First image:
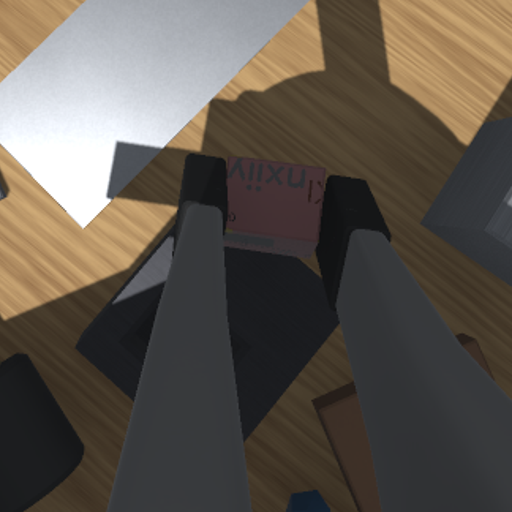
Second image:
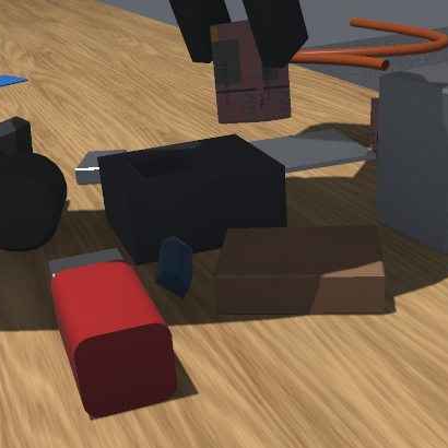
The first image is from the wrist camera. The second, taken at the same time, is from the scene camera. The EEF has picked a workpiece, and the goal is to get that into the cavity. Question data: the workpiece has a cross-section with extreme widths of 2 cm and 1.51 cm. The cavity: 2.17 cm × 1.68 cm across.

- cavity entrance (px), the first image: (185, 344)
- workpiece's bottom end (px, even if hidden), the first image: (270, 220)
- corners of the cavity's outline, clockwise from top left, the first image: (174, 286), (242, 347), (197, 403), (128, 341)
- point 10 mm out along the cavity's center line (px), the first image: (187, 351)
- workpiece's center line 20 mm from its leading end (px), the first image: (271, 207)
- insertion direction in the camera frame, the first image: [-0.02, 0.15, 0.99]
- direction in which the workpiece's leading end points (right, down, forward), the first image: [0.10, 0.32, 0.94]
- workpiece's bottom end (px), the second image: (254, 121)
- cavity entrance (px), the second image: (161, 162)
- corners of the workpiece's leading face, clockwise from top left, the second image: (220, 124), (245, 120), (289, 117), (265, 121)
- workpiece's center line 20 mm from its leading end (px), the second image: (250, 60)
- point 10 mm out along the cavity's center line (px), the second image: (158, 133)
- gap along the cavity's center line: 0.8 cm
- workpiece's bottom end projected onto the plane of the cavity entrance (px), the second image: (256, 142)
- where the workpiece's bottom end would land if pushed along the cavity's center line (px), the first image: (266, 219)
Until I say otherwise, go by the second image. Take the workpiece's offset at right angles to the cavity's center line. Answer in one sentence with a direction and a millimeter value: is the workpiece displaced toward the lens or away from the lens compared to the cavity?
It is displaced 15 mm away from the lens.
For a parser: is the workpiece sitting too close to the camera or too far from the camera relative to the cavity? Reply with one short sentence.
It is too far from the camera.
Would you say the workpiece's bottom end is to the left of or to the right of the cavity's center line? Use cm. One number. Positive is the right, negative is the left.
3.2
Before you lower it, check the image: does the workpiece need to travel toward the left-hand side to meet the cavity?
Yes
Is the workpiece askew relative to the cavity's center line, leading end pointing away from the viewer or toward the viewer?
toward
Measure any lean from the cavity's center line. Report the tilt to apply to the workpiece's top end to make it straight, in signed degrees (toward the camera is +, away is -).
+12°
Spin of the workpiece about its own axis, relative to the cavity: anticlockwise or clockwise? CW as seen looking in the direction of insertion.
anticlockwise
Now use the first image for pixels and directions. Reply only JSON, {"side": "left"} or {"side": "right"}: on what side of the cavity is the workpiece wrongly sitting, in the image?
{"side": "right"}
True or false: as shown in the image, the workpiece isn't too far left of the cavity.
True
